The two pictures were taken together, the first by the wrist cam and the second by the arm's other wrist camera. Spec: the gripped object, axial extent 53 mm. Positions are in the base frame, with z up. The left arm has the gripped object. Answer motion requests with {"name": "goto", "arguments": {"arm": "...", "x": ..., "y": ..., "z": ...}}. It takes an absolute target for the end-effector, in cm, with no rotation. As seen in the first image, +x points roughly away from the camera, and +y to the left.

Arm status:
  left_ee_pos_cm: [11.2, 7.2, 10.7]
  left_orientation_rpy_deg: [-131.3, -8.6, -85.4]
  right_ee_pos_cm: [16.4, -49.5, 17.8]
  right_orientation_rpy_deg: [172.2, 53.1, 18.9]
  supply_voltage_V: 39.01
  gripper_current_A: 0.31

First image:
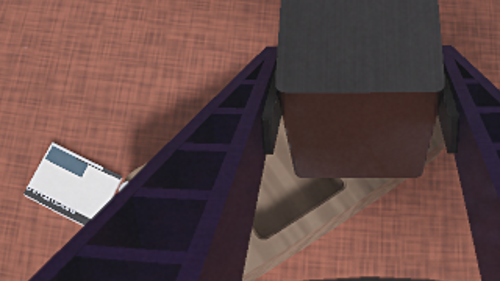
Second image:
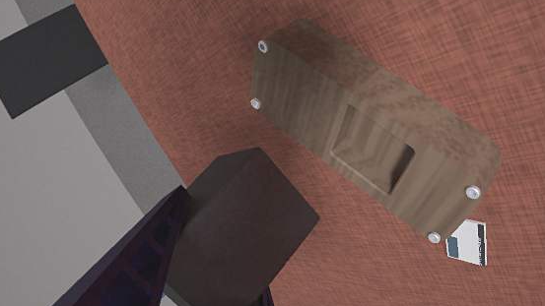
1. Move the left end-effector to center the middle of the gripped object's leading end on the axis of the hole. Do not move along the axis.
{"name": "goto", "arguments": {"arm": "left", "x": 11.2, "y": 9.3, "z": 10.7}}

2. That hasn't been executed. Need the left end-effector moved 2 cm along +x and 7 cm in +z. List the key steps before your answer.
Now at [11.2, 7.2, 10.7]
Move by [2.0, 0.0, 7.0]
x: 11.2 + 2.0 = 13.2
y: 7.2 + 0.0 = 7.2
z: 10.7 + 7.0 = 17.7
=> {"name": "goto", "arguments": {"arm": "left", "x": 13.2, "y": 7.2, "z": 17.7}}
